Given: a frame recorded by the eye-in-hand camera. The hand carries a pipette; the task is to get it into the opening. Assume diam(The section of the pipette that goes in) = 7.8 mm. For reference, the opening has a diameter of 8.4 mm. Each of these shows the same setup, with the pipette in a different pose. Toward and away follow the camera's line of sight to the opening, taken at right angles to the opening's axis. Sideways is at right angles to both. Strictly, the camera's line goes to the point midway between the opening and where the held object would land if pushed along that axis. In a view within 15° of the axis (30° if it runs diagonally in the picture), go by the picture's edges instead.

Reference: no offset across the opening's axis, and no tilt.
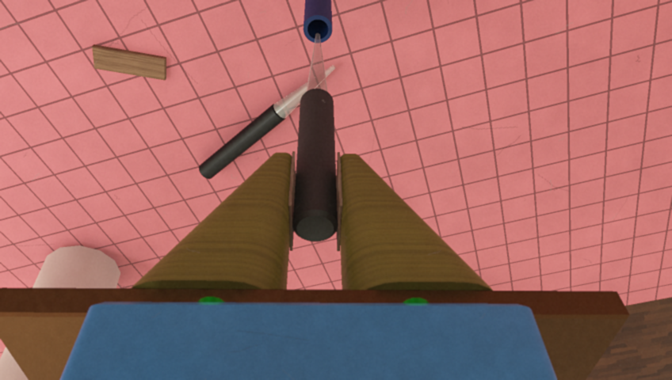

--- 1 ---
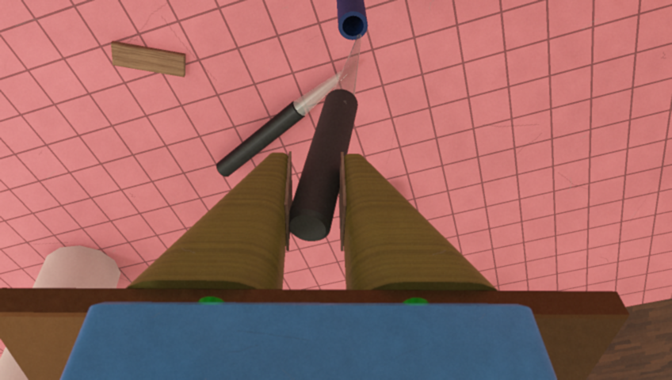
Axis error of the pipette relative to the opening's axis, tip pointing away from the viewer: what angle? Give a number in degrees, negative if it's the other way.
2
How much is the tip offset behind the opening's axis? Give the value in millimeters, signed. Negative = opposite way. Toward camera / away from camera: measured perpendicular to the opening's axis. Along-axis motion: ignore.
3.1
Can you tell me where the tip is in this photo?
(359, 36)
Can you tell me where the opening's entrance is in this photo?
(352, 26)
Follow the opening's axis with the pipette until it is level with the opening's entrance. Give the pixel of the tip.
(359, 32)
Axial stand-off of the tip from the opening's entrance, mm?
2.9 mm

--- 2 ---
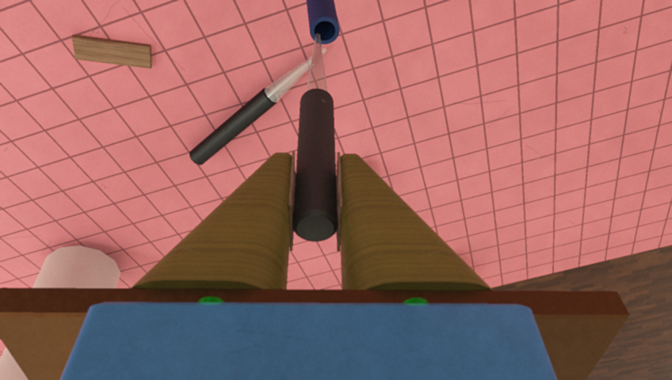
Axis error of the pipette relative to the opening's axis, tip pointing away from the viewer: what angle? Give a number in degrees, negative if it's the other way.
6
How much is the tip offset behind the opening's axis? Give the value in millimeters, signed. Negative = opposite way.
1.3
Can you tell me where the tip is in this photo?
(317, 35)
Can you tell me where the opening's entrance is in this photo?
(324, 30)
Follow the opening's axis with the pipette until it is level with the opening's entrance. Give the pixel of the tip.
(317, 34)
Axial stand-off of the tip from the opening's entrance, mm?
0.2 mm

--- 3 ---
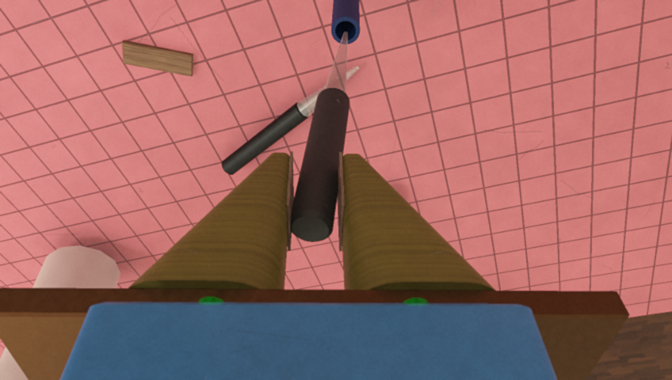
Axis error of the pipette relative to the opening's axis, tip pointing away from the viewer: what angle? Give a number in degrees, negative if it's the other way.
0
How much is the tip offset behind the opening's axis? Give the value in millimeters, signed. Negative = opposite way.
-2.1
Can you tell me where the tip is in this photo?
(345, 33)
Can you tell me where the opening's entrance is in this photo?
(345, 30)
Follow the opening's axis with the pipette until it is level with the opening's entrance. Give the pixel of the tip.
(345, 25)
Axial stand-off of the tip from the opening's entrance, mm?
7.2 mm

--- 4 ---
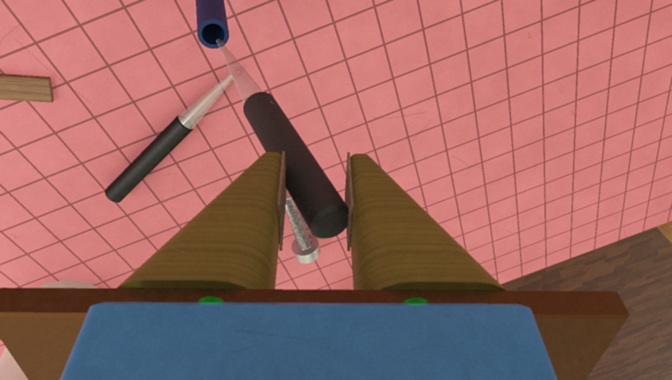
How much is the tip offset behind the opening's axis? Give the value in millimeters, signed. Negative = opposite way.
2.5
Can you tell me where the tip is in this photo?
(218, 40)
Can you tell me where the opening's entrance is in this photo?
(213, 34)
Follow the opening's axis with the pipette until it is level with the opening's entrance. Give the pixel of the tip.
(218, 40)
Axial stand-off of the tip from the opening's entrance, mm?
0.3 mm

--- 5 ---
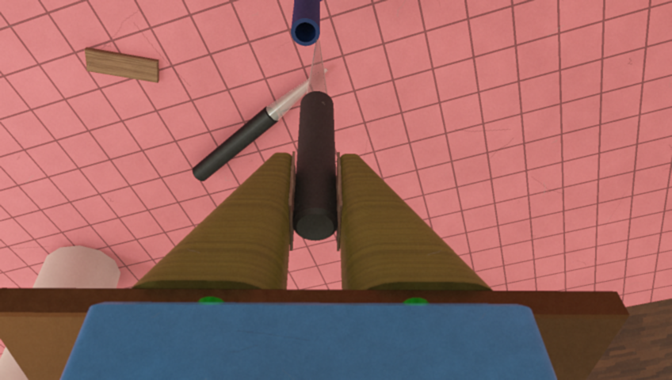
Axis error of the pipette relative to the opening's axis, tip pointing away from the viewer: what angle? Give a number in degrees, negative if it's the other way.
1
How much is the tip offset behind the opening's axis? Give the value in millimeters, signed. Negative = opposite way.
0.9
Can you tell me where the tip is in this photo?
(317, 40)
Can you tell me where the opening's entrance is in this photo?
(305, 32)
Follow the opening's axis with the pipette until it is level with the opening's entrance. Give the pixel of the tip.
(317, 35)
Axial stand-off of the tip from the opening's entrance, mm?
5.3 mm

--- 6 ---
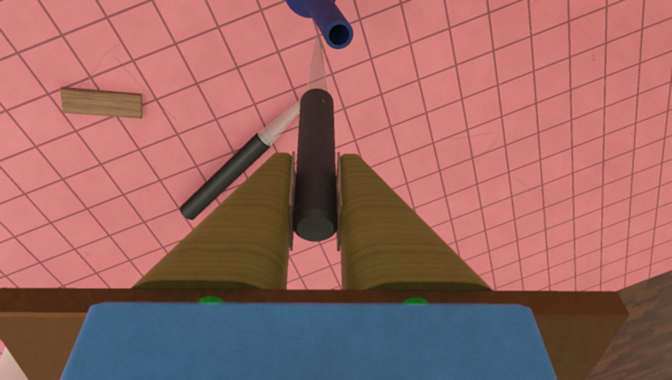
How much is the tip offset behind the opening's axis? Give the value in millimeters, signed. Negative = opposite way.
-4.6
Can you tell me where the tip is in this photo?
(317, 35)
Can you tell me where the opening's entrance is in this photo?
(339, 34)
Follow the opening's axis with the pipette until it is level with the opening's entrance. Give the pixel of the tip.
(317, 35)
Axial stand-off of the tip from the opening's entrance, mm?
0.3 mm

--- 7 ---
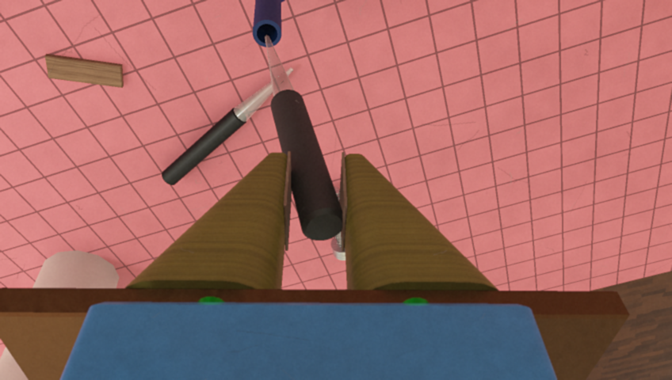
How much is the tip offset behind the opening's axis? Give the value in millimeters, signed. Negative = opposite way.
-2.6
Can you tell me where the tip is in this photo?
(267, 37)
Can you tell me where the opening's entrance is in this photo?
(267, 33)
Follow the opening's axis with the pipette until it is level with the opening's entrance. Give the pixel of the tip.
(267, 27)
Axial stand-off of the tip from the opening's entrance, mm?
9.0 mm
